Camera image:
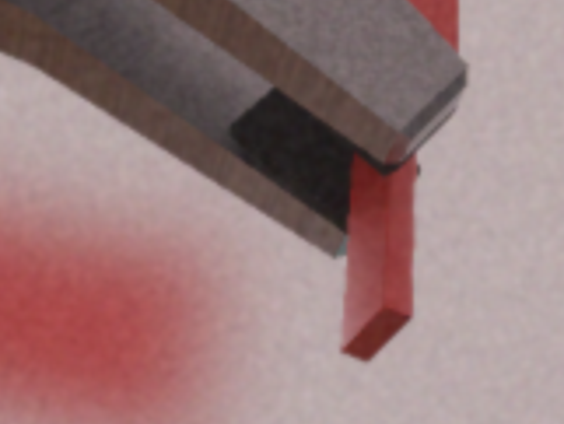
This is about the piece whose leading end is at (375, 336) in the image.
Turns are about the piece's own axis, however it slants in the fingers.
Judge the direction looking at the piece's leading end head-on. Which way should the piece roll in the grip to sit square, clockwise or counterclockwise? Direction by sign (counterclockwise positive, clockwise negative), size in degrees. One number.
15
